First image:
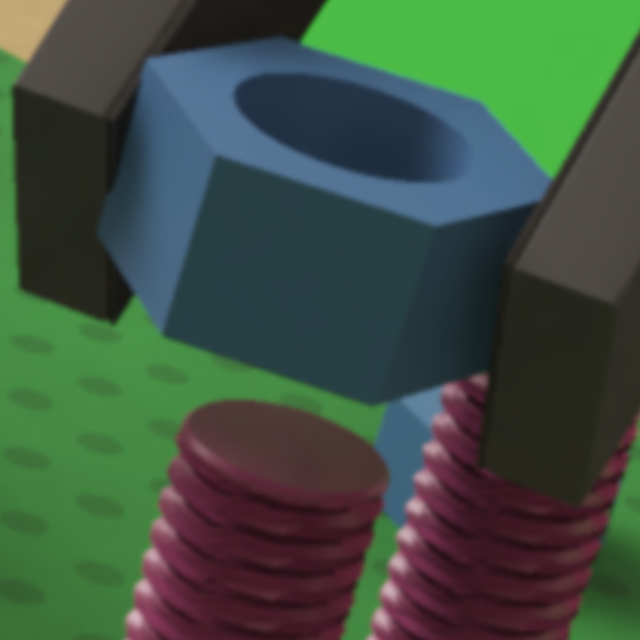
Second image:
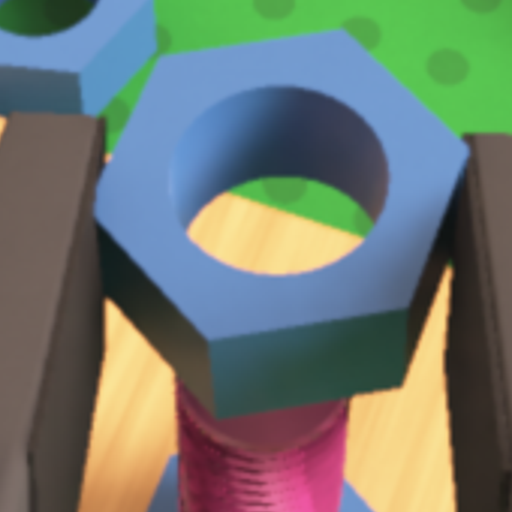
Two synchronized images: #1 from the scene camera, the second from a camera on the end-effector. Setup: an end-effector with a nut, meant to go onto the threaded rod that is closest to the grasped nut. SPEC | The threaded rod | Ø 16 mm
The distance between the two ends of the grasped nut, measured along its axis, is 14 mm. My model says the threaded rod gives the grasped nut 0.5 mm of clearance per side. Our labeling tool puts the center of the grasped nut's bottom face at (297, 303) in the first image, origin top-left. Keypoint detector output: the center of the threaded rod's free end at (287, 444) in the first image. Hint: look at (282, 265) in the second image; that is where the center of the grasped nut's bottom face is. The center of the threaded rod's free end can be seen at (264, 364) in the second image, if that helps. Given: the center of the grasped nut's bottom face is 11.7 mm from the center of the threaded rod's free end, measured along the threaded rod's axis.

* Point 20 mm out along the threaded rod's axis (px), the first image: (362, 187)
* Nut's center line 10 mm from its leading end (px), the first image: (339, 174)
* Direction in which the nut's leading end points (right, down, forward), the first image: [-0.23, 0.86, 0.45]
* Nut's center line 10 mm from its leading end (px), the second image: (279, 201)
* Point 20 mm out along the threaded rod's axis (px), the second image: (267, 257)
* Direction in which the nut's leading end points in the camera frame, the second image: [0.01, 0.57, 0.82]
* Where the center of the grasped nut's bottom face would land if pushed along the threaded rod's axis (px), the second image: (279, 327)
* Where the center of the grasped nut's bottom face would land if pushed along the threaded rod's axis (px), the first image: (255, 453)

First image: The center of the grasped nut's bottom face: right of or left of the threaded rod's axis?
Left

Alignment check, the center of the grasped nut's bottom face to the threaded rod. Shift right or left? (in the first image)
Right

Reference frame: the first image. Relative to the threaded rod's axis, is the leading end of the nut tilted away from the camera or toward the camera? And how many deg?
3 degrees away

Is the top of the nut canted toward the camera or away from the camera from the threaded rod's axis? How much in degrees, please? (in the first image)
3 degrees toward

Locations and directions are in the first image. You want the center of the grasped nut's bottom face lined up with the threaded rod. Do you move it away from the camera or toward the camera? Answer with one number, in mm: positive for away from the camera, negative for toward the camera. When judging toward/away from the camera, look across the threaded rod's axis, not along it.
3.2

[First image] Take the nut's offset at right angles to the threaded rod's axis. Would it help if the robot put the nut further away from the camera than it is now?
Yes

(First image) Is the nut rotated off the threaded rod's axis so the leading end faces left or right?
Left

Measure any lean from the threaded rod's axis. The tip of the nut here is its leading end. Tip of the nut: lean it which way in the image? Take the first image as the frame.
Right

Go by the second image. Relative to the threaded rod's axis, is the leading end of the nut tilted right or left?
Right

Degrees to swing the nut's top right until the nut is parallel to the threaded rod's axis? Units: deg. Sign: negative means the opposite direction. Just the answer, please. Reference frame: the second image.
2

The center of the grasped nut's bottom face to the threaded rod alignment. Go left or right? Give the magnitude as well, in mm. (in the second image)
1.2 mm left

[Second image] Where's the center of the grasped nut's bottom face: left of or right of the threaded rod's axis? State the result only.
Right
